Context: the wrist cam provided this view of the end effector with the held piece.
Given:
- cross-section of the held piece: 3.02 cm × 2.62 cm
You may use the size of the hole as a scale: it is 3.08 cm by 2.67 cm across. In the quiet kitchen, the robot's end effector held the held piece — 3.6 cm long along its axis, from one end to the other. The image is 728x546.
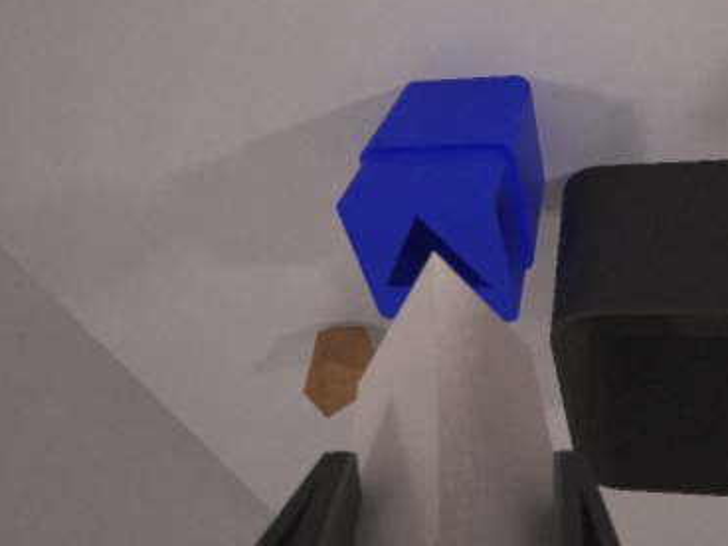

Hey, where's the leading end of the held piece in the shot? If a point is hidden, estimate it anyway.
(443, 330)
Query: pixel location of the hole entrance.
(431, 264)
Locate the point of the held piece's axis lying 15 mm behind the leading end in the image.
(446, 420)
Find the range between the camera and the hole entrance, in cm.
14.5 cm
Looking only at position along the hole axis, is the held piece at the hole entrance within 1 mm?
no
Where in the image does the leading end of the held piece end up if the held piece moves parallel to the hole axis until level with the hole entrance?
(485, 184)
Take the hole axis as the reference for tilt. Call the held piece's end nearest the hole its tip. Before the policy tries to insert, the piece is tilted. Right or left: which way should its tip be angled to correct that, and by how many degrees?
Right, 15 degrees
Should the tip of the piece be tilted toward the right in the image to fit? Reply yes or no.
yes
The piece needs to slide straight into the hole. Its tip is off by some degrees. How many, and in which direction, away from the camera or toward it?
10 degrees, away from the camera.
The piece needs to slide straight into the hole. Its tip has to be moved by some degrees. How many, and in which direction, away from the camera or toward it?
10 degrees, toward the camera.
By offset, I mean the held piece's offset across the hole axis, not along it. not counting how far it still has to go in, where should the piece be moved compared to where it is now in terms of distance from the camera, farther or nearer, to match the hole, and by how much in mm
farther, 32.5 mm
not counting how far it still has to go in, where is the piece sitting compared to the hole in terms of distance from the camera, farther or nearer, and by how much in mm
nearer, 32.5 mm
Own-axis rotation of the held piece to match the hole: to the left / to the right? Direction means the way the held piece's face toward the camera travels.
left
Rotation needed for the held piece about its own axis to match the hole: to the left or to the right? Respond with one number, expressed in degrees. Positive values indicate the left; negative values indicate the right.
7
